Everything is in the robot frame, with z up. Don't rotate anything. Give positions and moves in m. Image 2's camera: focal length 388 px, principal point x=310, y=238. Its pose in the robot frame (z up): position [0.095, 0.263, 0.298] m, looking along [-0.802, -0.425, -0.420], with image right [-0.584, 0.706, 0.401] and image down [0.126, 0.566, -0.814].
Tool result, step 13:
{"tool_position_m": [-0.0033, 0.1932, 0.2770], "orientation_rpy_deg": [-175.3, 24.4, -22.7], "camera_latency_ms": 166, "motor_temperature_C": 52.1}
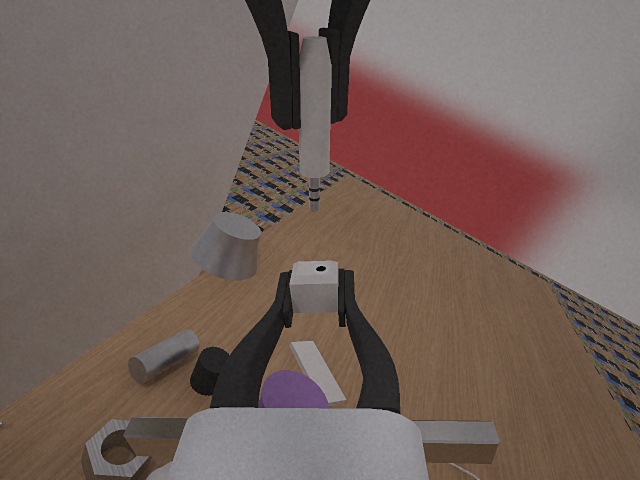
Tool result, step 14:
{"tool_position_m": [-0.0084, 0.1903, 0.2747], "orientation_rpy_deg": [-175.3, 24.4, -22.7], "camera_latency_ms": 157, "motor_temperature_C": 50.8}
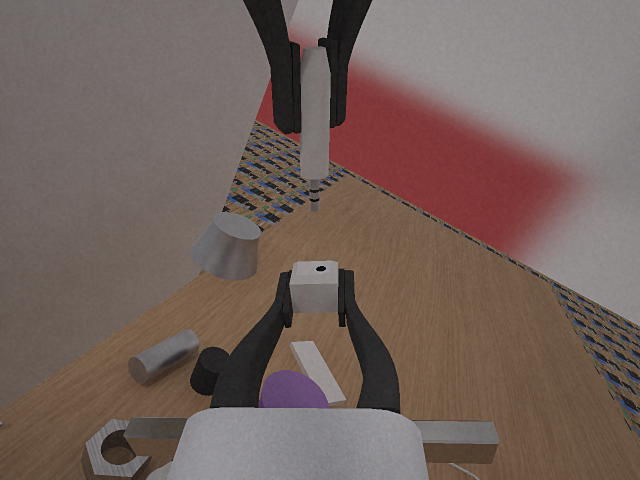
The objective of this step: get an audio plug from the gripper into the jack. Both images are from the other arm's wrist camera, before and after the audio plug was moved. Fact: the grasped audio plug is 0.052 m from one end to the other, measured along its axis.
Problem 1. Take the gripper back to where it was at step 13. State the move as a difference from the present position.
[0.0051, 0.0029, 0.0023]
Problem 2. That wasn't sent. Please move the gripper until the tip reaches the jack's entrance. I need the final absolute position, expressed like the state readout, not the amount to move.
[-0.0155, 0.2001, 0.2538]
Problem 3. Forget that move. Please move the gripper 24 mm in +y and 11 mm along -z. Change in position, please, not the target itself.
[0.0000, 0.0240, -0.0110]
